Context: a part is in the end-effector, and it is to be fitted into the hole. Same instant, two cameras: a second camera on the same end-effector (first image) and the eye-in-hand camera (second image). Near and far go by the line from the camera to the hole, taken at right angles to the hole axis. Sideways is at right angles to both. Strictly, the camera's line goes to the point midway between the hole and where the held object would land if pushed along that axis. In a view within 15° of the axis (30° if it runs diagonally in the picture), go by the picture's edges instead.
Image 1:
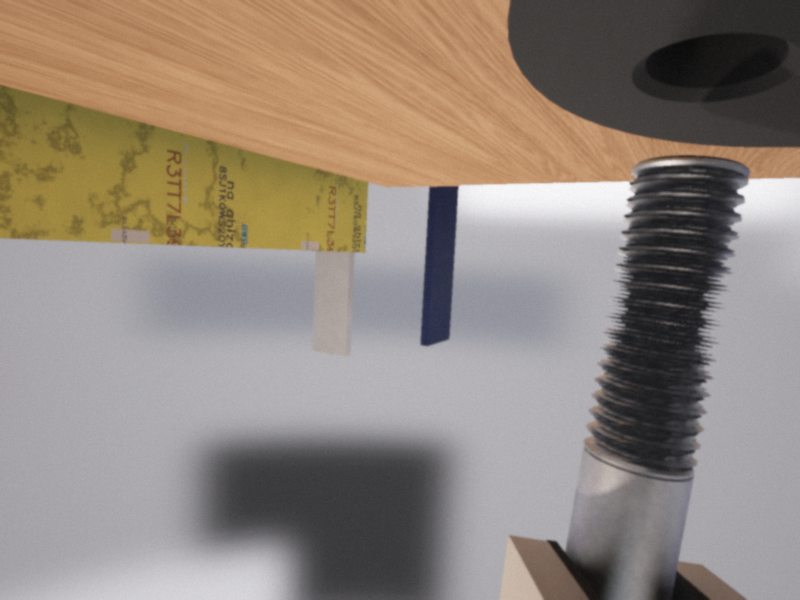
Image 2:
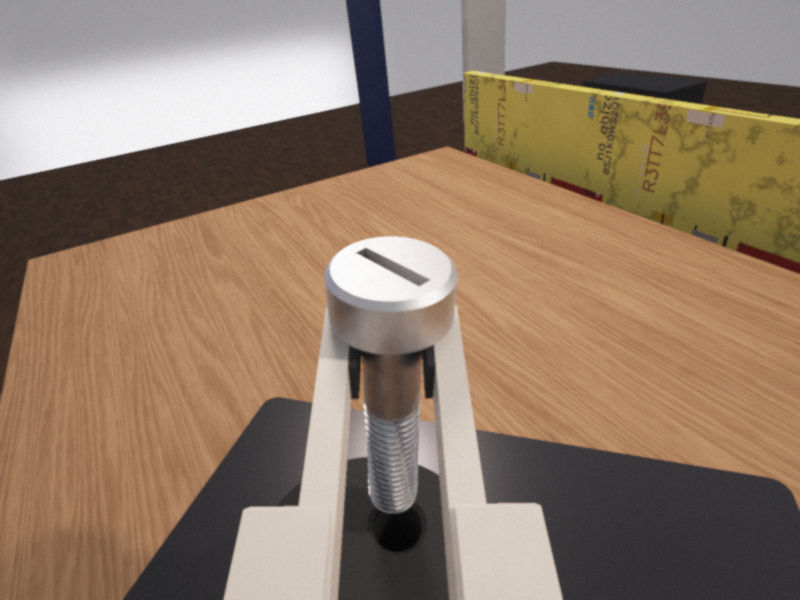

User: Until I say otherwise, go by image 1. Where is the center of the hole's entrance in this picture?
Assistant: [710, 72]
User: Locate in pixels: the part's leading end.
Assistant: [688, 168]
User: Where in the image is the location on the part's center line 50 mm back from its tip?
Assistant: [641, 429]
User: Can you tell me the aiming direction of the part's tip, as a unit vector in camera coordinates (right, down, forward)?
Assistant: [0.15, -0.99, -0.06]
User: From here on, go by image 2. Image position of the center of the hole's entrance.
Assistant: [397, 524]
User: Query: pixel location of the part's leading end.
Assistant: [393, 493]
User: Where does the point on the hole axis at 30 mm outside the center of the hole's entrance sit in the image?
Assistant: [397, 485]
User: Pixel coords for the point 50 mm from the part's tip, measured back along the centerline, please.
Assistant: [392, 410]
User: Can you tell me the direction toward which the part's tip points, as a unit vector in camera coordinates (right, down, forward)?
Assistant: [0.00, 0.81, 0.58]
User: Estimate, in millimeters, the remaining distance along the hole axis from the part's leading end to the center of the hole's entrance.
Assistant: 15.3 mm
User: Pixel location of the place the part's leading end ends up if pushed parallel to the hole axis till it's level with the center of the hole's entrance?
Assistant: [393, 512]
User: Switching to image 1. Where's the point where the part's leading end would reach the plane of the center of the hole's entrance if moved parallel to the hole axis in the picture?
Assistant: [701, 86]
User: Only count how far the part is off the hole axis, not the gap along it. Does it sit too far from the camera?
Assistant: Yes.
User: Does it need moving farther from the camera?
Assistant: No.
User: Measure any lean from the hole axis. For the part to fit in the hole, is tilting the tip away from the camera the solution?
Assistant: Yes
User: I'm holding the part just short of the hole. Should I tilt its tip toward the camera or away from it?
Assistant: Away from the camera.
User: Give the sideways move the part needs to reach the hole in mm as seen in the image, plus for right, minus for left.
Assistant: +1.1 mm
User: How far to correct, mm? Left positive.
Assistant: -1.1 mm
